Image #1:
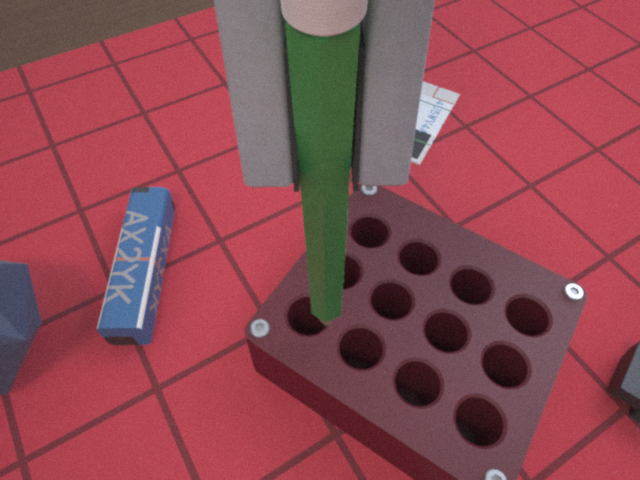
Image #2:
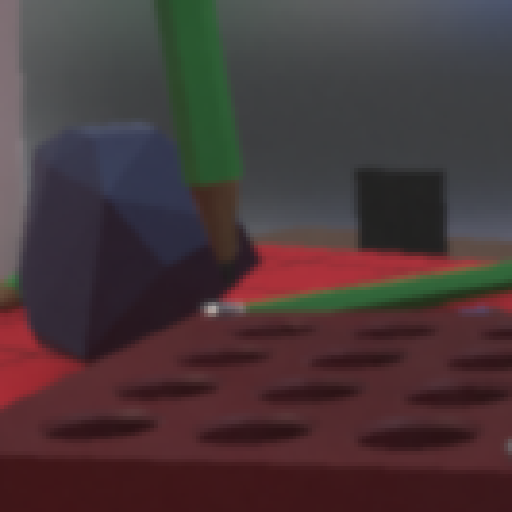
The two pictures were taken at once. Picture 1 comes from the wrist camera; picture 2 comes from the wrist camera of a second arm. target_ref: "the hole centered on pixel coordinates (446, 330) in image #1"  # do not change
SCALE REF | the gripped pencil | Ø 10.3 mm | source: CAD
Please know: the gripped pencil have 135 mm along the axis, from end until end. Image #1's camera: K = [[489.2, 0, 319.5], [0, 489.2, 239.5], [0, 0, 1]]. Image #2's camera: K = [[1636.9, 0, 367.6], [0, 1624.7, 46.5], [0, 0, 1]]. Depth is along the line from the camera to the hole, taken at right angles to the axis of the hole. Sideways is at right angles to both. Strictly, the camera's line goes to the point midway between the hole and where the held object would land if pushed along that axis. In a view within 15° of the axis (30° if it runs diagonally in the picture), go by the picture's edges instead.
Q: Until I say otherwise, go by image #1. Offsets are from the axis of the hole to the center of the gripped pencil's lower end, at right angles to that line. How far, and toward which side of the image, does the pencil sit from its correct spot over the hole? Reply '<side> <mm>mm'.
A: left 39.8mm
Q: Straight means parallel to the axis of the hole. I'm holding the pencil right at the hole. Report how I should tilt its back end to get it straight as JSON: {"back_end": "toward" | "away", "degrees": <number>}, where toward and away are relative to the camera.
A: {"back_end": "away", "degrees": 6}
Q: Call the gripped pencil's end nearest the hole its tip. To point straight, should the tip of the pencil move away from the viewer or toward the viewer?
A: toward
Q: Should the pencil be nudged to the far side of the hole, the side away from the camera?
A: Yes
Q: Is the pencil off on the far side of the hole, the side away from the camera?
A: No
